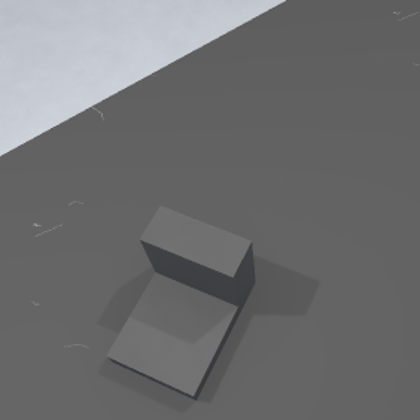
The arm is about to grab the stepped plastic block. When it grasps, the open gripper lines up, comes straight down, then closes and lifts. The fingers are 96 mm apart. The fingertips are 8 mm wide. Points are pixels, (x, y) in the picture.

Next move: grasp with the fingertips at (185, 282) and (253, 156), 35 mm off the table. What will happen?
It's held firmly, and lifts cleanly.
